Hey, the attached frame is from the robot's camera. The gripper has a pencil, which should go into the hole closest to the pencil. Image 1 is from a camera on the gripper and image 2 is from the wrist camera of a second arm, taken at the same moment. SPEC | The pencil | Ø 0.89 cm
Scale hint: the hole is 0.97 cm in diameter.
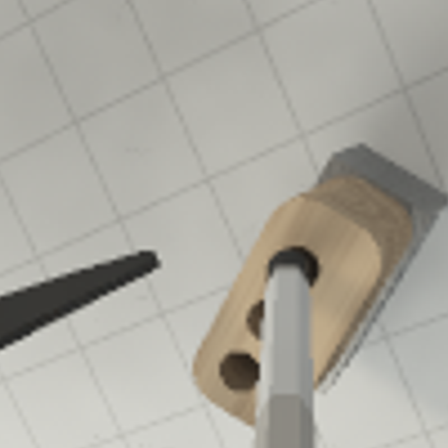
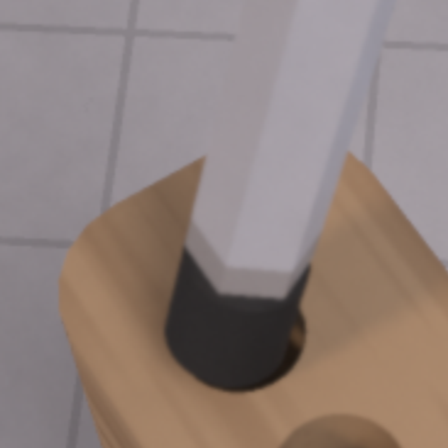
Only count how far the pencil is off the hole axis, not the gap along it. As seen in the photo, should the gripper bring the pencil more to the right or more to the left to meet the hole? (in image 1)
It should bring it more to the right.
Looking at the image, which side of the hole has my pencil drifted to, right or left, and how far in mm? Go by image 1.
Left, 1.8 mm
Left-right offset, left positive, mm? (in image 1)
1.8 mm
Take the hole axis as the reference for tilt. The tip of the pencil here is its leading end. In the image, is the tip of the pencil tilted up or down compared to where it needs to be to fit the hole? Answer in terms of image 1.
up
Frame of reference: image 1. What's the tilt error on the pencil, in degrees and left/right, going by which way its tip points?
14° left
